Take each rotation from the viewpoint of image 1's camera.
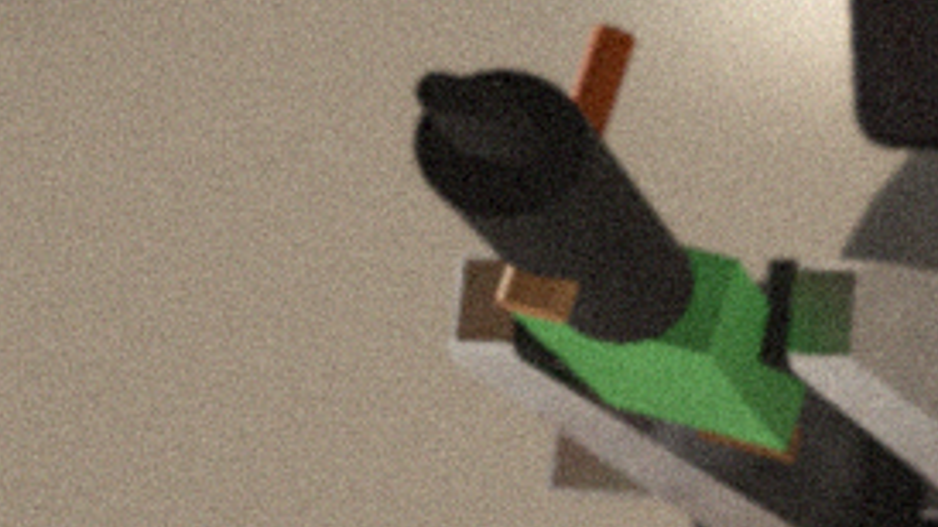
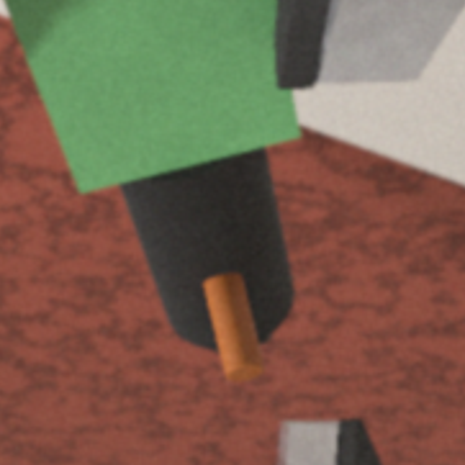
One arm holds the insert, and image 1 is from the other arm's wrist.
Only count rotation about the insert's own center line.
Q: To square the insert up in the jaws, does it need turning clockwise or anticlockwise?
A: anticlockwise
